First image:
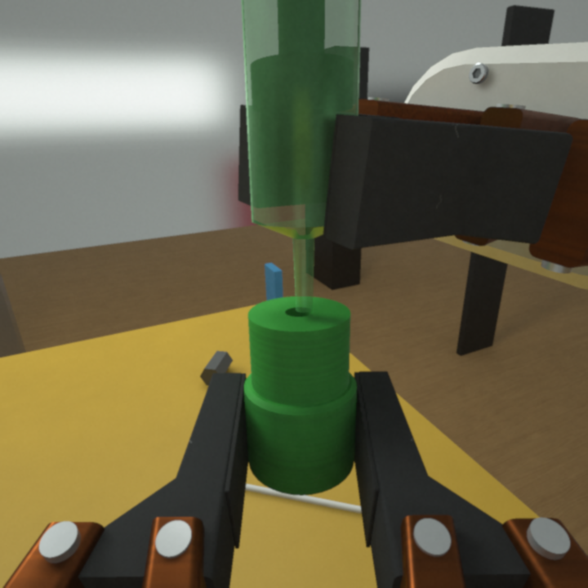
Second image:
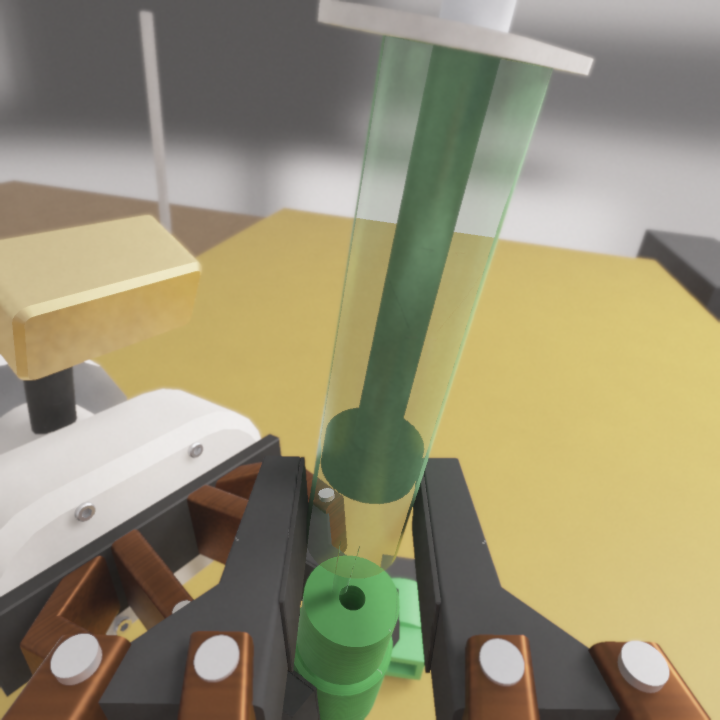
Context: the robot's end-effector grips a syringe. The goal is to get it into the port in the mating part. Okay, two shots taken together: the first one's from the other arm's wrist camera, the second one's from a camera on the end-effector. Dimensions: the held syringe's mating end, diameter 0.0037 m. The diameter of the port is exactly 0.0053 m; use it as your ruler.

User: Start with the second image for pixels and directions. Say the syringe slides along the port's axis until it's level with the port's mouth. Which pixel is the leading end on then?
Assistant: x=338, y=592
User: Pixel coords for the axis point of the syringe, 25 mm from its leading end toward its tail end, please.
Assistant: x=360, y=500
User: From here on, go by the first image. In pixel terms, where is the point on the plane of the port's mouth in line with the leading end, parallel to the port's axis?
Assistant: x=304, y=316
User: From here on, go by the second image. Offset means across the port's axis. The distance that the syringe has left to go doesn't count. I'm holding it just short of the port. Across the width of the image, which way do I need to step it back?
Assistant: To the right.
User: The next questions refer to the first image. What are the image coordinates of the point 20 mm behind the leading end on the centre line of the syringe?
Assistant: x=303, y=195
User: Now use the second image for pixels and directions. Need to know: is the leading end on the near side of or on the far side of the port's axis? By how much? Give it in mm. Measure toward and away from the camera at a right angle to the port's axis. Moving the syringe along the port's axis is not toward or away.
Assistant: 0.3 mm to the far side
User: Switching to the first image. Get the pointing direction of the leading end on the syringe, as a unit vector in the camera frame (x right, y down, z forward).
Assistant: [0.02, 0.95, 0.30]
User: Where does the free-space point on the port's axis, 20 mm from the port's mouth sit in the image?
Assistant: x=297, y=202
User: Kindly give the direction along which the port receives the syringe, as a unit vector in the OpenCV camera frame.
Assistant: [0.02, 0.95, 0.30]
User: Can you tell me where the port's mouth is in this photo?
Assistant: x=299, y=311
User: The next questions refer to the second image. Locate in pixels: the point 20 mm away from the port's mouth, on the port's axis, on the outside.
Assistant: x=369, y=531
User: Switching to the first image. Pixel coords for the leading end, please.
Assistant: x=304, y=309
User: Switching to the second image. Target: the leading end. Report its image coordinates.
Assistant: x=339, y=587
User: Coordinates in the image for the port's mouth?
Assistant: x=352, y=597
